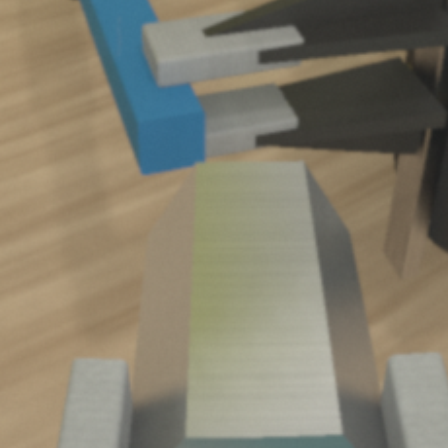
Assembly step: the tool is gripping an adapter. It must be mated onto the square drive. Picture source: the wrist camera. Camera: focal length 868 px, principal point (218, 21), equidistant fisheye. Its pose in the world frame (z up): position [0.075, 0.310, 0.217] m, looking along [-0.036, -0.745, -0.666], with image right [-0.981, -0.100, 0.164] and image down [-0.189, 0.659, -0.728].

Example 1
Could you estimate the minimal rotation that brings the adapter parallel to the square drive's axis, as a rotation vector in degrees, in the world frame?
[-2, -6, 17]
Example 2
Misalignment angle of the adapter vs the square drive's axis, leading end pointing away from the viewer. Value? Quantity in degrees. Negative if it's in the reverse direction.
11
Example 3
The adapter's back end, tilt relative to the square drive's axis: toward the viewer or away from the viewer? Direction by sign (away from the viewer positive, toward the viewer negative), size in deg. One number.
-11
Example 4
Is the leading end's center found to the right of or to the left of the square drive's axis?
Right
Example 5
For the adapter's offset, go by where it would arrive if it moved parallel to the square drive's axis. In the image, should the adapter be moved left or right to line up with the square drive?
Left
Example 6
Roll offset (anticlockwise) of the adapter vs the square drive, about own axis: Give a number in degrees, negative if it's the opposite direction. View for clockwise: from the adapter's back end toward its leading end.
0
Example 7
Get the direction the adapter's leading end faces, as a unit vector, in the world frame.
[0.04, -0.95, -0.31]
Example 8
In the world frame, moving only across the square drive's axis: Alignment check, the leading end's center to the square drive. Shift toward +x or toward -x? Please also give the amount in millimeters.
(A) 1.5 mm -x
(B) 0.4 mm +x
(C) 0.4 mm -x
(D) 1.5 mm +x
D
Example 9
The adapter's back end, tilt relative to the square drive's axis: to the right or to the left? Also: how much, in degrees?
14° left
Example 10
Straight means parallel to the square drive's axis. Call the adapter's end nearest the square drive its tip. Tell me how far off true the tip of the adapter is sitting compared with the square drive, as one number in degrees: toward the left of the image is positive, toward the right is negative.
-14°
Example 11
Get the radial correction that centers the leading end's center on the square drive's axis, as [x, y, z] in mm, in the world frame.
[1.5, 2.7, -7.8]
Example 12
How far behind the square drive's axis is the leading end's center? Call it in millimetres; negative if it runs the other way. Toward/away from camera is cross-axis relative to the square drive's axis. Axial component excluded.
-6.5
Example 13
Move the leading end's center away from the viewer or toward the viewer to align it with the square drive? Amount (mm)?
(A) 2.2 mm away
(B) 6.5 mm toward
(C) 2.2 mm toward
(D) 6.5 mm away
D
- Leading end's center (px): (249, 233)
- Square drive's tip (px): (172, 144)
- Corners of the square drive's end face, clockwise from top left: (137, 122), (205, 110), (205, 164), (140, 176)
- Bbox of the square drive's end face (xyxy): [137, 110, 205, 176]
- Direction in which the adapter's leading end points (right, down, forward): [0.00, -0.41, 0.91]
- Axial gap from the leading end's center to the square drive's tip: 34.1 mm
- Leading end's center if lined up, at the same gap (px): (229, 272)
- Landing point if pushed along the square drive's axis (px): (188, 106)
